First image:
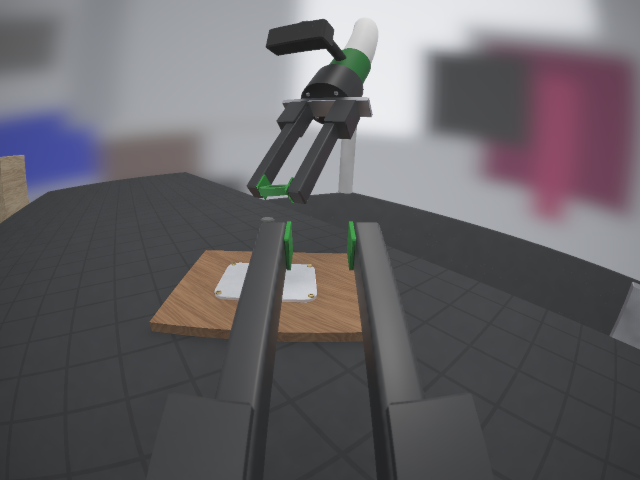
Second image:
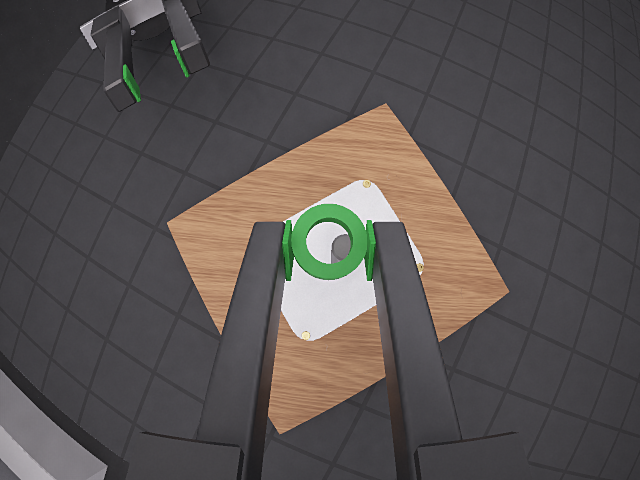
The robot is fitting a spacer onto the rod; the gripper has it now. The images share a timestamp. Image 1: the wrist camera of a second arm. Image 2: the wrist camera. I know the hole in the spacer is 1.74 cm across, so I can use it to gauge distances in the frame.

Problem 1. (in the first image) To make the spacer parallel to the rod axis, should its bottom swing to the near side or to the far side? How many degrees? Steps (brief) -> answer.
If it were straight, the spacer would be seen about 80° from end-on
It's seen about 83° from end-on
Its back end leans 83 - 80 = 3° to the far side, so its bottom points to the near side
Answer: far side, 3°
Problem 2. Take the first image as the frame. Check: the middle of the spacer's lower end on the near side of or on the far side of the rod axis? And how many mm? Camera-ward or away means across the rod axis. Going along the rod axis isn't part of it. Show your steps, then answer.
Bottom at (276, 193), rod at (267, 218)
Gap along the axis ≈ 22.9 mm
Pushed straight on, it lands at (275, 219)
Its miss has a component of 0.7 px to the near side
Scale that way ≈ 0.28 px/mm
Offset = 0.7 / 0.28 = 2.5 mm
Answer: near side, 2.5 mm
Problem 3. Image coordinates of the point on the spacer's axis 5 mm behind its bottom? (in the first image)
(275, 188)
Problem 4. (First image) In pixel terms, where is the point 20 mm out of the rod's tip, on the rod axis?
(267, 196)
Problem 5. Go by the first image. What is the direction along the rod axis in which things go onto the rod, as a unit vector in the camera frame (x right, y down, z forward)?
[-0.04, 0.95, 0.32]
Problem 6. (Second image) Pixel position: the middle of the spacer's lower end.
(328, 243)
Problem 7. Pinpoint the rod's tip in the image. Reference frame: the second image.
(345, 247)
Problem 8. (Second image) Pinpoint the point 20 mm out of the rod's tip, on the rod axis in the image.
(347, 238)
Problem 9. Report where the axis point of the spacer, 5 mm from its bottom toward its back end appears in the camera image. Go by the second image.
(329, 241)
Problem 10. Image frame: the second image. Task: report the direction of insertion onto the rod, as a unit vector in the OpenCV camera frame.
[0.00, 0.19, 0.98]
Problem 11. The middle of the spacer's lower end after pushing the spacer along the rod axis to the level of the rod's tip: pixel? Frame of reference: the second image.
(328, 253)
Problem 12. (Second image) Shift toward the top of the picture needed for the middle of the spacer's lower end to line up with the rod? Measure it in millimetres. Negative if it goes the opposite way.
2.7
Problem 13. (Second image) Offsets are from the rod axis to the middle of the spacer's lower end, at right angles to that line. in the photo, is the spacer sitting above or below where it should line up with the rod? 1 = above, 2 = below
2
